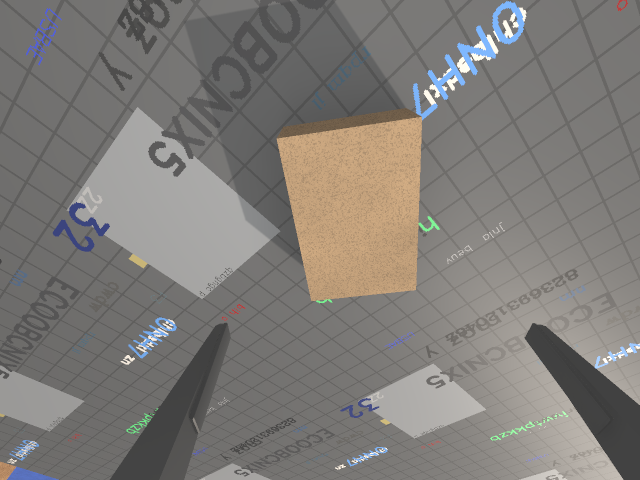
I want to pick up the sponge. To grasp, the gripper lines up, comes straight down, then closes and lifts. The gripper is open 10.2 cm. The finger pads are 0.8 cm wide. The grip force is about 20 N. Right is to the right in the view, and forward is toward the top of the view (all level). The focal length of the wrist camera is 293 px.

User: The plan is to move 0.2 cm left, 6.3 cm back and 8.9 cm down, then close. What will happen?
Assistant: The fingers miss it, and close on air.

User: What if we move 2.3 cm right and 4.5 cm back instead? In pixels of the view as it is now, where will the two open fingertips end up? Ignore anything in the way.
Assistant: [301, 404] and [543, 404]

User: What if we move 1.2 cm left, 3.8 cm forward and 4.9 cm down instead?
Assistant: [218, 174] and [463, 174]
